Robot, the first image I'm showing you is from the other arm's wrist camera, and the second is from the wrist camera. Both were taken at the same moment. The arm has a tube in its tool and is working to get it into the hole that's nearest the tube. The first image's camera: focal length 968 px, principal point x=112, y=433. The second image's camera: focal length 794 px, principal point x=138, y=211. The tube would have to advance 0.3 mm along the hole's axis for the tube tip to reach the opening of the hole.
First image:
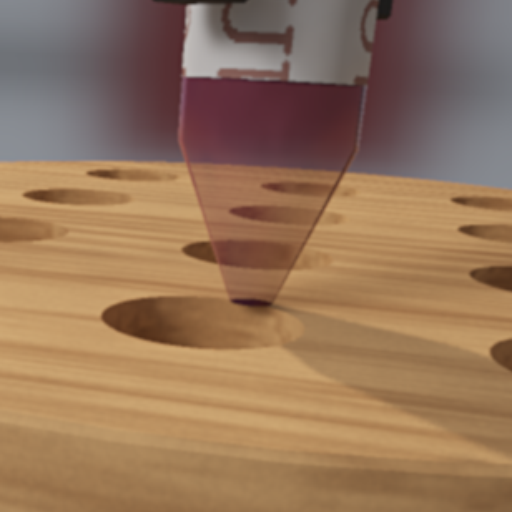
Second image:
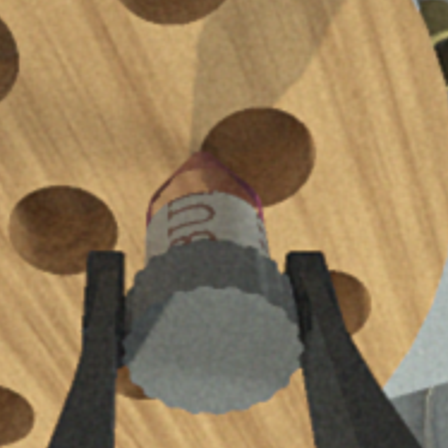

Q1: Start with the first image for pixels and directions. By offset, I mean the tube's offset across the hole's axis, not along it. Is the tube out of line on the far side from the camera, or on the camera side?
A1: On the far side from the camera, 10.1 mm.

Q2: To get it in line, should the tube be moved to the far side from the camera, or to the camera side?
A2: To the camera side, 10.1 mm.

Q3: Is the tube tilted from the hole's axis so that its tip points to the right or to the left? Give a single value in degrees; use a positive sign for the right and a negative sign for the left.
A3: 0

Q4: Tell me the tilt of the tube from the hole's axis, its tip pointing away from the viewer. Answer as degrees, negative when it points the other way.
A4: -2

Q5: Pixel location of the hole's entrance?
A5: x=202, y=320

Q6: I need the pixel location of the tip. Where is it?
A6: x=251, y=302

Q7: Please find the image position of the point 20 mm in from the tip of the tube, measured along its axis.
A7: x=267, y=144

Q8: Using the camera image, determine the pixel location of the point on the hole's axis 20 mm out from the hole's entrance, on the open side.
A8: x=215, y=151

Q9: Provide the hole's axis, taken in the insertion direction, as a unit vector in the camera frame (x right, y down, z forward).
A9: [-0.04, 0.93, 0.37]

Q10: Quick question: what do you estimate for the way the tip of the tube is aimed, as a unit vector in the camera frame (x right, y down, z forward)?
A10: [-0.05, 0.94, 0.33]

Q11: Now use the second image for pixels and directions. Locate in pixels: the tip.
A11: x=201, y=162

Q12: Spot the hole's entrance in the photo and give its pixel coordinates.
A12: x=256, y=159

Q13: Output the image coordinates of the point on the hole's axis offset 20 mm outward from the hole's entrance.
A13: x=269, y=214

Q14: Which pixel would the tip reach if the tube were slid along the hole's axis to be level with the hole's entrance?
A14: x=201, y=161

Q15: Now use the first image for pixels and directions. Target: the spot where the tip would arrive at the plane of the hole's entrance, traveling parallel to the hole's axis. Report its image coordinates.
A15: x=250, y=304

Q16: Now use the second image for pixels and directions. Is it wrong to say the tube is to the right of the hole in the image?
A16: Yes

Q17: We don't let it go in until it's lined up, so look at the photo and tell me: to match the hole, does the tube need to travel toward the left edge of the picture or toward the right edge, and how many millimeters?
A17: Toward the right edge, 11.5 mm
